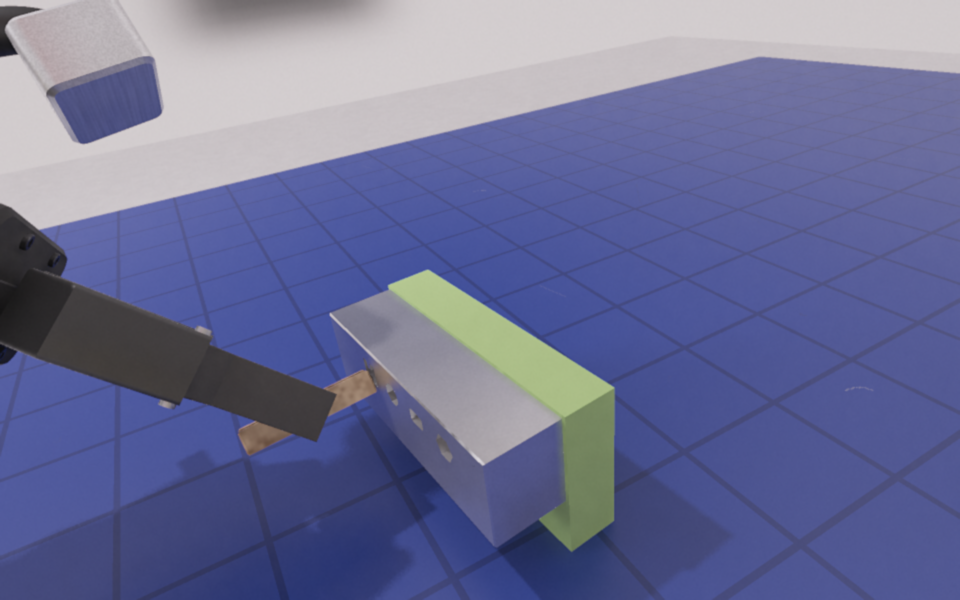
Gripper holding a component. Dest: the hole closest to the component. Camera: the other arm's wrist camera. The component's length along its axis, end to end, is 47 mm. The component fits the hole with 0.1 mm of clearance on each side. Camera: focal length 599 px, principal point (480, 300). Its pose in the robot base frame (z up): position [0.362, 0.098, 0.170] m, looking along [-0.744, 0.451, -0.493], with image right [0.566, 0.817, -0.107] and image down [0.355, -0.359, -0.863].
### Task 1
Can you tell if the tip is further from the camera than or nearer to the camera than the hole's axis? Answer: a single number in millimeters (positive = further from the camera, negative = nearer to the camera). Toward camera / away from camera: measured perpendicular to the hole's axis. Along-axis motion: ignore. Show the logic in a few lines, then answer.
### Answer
Tip at (370, 380), hole at (370, 372)
Gap along the axis ≈ 0.6 mm
Pushed straight in, it lands at (372, 379)
Its miss has a component of 1.4 px further from the camera
Scale that way ≈ 0.71 px/mm
Offset = 1.4 / 0.71 = 2.0 mm
So: 2.0

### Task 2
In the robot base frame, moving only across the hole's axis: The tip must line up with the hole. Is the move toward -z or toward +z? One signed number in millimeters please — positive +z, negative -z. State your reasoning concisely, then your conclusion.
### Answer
Move toward the bottom of the picture ≈ -2.6 mm, along [0.59, 0.00, -0.81]
Move further from the camera ≈ -2.0 mm, along [-0.81, 0.00, -0.59]
z: -2.6 × -0.81 + -2.0 × -0.59 = 3.3 mm
So: 3.3

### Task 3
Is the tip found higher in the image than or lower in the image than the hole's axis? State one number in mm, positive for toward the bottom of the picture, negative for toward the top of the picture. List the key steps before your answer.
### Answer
Tip at (370, 380), hole at (370, 372)
Gap along the axis ≈ 0.6 mm
Pushed straight in, it lands at (372, 379)
Its miss has a component of 7.2 px toward the bottom of the picture
Scale that way ≈ 2.77 px/mm
Offset = 7.2 / 2.77 = 2.6 mm
So: 2.6

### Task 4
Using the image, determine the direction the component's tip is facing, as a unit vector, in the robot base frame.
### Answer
[0.07, 0.99, 0.08]

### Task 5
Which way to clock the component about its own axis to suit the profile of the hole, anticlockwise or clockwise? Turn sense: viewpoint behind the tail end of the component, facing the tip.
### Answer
Clockwise

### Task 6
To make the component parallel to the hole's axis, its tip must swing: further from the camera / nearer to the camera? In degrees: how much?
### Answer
Further, 6°

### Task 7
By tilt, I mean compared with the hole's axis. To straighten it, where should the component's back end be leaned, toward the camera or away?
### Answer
It should be leaned toward the camera.

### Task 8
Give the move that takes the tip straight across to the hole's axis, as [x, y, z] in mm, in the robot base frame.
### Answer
[0.1, 0.0, 3.3]

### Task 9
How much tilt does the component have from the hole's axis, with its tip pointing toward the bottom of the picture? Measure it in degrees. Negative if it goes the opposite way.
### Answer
-1
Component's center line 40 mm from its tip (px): (263, 432)
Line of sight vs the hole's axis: 75°
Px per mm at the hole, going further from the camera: 0.7
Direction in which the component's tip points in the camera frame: [0.85, -0.40, 0.35]
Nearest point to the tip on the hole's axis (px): (368, 372)
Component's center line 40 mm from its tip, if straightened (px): (262, 430)
